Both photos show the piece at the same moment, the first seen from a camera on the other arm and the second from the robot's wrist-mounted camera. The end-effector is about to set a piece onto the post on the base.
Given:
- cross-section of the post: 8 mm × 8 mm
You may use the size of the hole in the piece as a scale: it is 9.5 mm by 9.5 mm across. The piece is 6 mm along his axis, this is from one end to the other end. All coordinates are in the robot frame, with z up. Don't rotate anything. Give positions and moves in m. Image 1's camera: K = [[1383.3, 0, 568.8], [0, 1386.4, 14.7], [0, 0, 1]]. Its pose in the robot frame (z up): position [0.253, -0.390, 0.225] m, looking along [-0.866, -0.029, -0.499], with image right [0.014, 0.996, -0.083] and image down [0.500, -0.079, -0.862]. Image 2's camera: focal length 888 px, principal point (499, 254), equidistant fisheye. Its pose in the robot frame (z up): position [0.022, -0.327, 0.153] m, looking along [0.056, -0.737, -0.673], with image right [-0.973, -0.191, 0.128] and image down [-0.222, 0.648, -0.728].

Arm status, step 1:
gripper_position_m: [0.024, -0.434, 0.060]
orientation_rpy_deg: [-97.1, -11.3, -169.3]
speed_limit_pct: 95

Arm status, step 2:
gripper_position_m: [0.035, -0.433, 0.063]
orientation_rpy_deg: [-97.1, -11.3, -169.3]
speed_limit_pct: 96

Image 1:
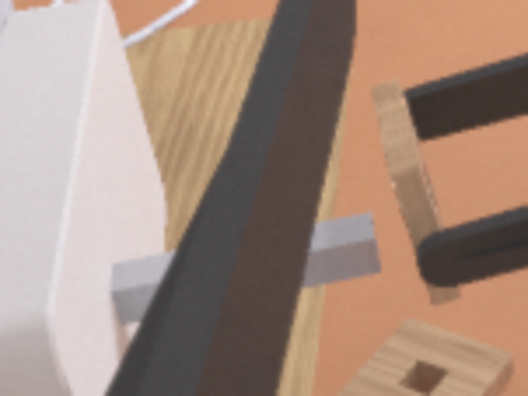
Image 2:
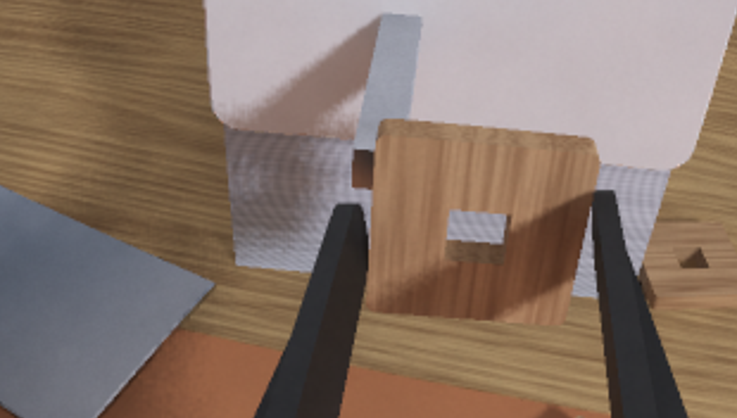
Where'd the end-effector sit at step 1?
[0.024, -0.434, 0.060]

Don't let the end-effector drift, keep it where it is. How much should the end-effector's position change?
[0.000, 0.000, 0.000]
